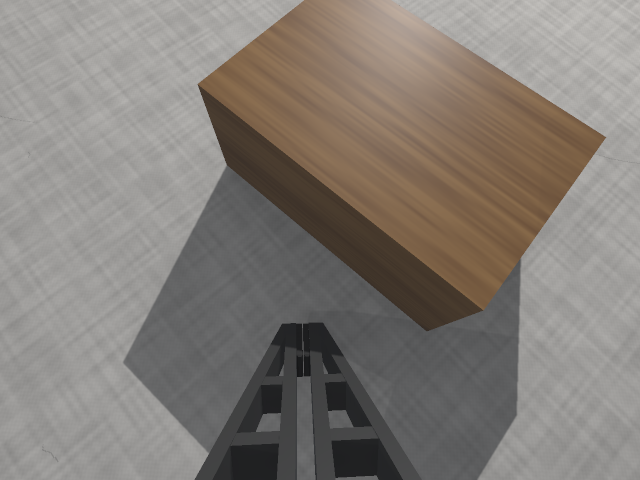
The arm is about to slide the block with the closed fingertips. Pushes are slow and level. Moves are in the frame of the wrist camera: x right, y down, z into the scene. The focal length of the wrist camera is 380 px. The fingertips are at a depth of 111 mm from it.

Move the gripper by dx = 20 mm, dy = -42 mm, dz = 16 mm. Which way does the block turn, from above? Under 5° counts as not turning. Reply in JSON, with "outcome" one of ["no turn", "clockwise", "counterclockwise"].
{"outcome": "no turn"}
